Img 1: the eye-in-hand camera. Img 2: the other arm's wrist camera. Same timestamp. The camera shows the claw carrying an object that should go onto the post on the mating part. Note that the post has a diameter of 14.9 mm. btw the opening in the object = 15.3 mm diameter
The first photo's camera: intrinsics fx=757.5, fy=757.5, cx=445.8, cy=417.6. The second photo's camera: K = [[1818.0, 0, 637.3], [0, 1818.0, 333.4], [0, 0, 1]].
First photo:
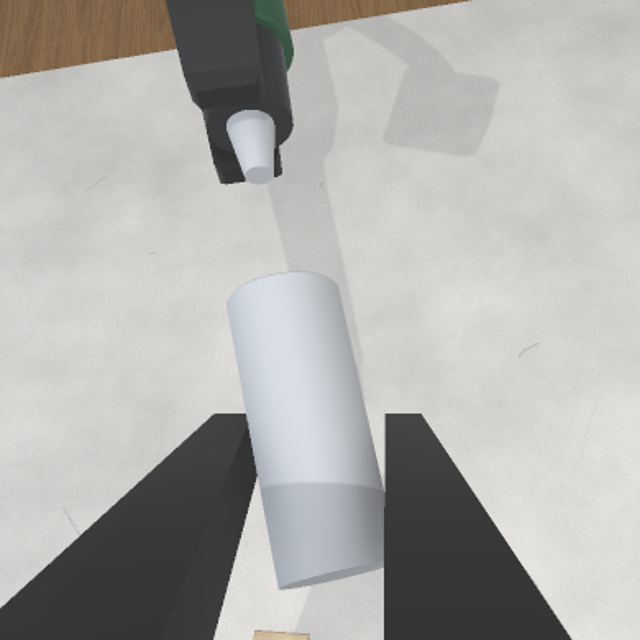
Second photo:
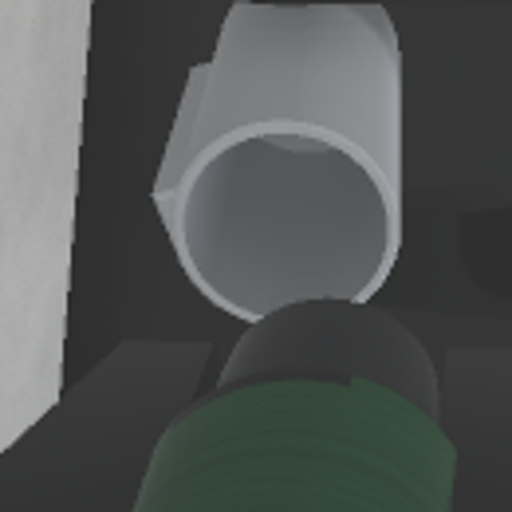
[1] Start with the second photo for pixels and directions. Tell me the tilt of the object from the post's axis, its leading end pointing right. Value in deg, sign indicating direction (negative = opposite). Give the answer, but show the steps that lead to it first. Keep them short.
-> Leading end at (286, 228)
30 mm back along its center line: (304, 98)
If it were straight, that would be at (323, 104)
The difference has a component of 19.8 px left
At about 11.24 px/mm, that's 19.8 / 11.24 = 1.8 mm
Its back end leans asin(1.8 / 30) = 3° that way, so its leading end points right
Final answer: 3
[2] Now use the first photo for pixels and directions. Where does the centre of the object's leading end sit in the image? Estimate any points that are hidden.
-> (283, 297)
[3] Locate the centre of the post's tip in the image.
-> (259, 175)
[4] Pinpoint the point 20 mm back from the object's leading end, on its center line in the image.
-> (308, 420)
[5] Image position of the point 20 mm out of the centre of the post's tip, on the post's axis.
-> (280, 290)
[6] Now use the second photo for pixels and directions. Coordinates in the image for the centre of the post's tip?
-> (343, 332)
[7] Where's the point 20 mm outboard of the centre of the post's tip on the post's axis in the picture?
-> (364, 221)
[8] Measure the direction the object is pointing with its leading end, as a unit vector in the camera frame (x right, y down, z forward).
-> [0.12, 0.44, -0.89]
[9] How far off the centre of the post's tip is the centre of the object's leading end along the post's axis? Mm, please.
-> 18.1 mm
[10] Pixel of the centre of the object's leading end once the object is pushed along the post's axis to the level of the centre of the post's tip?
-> (256, 330)
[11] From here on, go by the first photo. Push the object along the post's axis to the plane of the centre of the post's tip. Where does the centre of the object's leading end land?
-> (265, 197)
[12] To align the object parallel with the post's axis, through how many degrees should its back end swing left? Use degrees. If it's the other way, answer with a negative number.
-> 1
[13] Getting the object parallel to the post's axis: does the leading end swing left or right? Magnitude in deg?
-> 1° right
